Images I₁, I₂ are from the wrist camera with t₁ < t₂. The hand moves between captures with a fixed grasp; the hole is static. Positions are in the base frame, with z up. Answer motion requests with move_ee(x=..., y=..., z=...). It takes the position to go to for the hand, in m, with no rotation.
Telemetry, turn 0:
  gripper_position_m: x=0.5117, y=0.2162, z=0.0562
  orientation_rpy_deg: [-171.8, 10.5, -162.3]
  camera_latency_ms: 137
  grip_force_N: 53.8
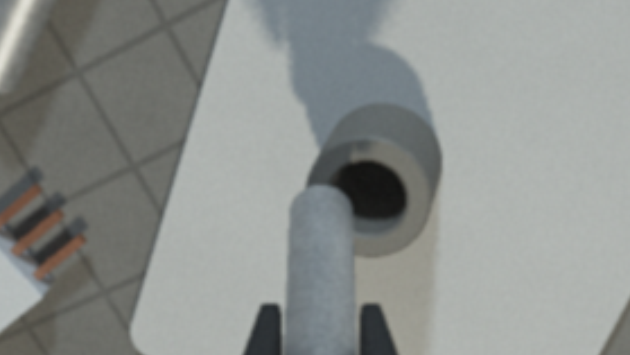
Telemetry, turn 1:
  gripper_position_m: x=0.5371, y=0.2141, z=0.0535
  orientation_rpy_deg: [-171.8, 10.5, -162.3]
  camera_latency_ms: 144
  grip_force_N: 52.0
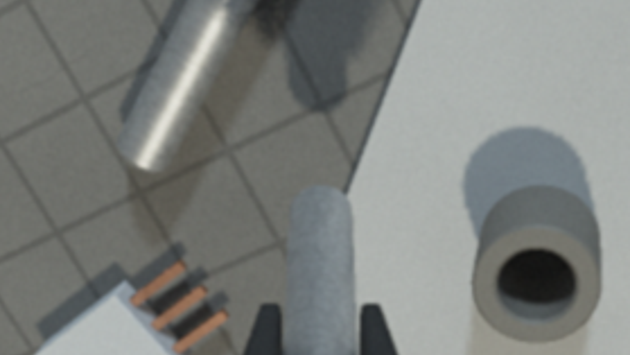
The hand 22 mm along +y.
move_ee(x=0.5371, y=0.2361, z=0.0535)

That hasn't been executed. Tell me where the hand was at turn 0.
x=0.5117, y=0.2162, z=0.0562

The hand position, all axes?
x=0.5371, y=0.2141, z=0.0535
